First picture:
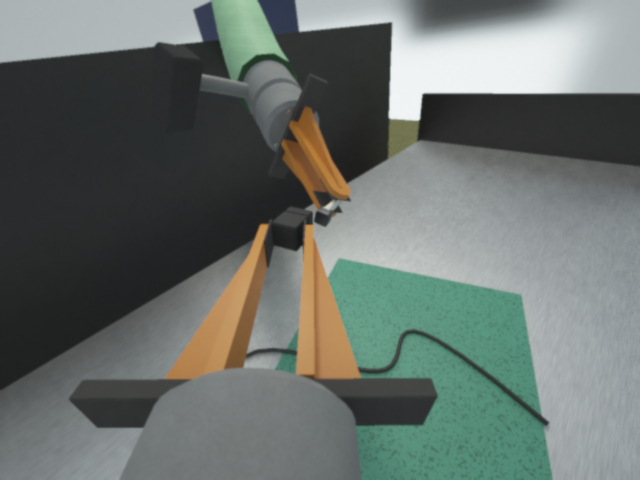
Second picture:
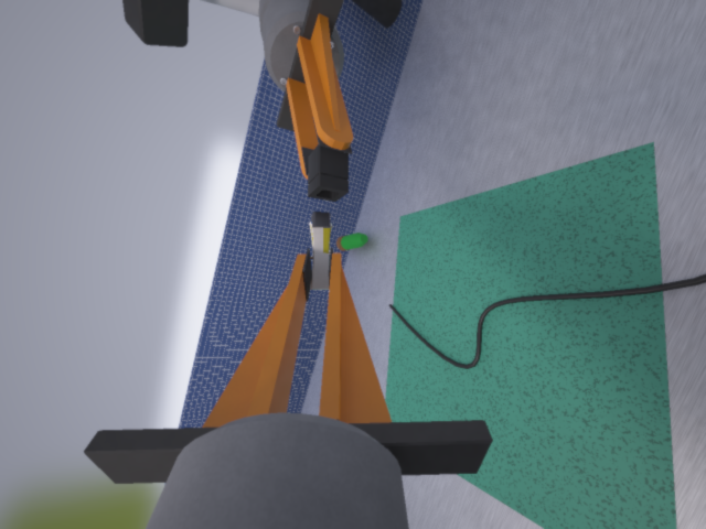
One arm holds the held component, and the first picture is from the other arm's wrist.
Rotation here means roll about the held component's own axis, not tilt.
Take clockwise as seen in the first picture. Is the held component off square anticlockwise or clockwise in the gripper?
anticlockwise

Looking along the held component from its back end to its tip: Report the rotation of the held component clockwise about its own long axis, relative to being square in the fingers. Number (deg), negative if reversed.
+15

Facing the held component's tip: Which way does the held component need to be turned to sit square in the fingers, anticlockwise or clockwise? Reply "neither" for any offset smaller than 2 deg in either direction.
clockwise

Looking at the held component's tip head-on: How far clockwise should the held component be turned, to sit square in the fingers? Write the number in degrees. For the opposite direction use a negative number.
+15
